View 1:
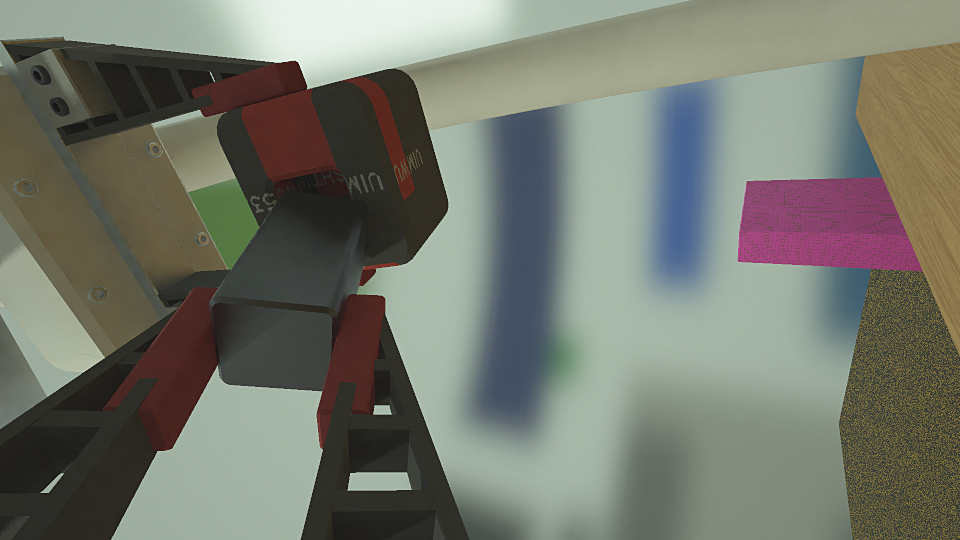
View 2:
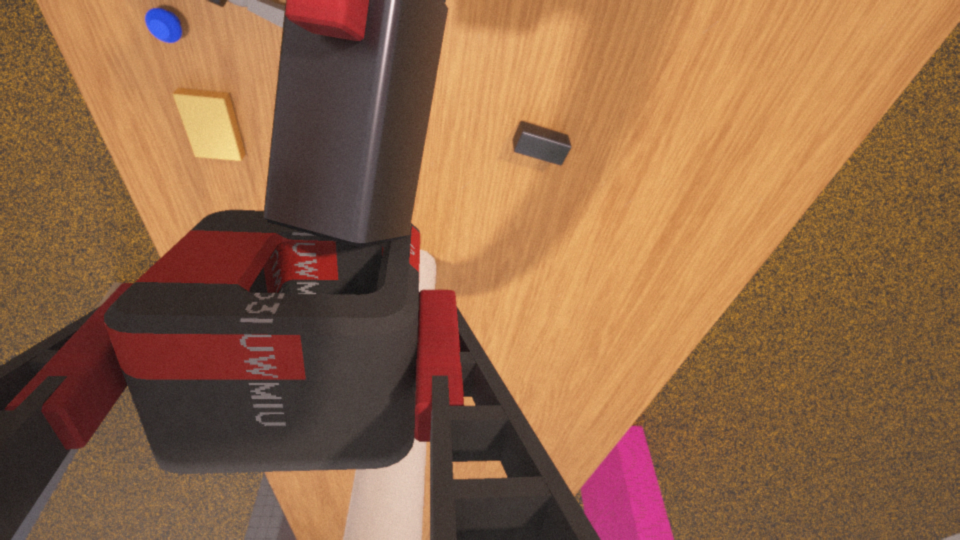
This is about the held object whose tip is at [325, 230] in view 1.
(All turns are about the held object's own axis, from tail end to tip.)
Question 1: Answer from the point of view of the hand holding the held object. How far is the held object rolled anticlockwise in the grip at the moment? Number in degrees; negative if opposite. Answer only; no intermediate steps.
-4
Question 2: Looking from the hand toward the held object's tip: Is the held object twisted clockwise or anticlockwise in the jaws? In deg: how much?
4° clockwise
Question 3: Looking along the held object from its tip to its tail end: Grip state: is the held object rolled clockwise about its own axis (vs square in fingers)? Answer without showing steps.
no
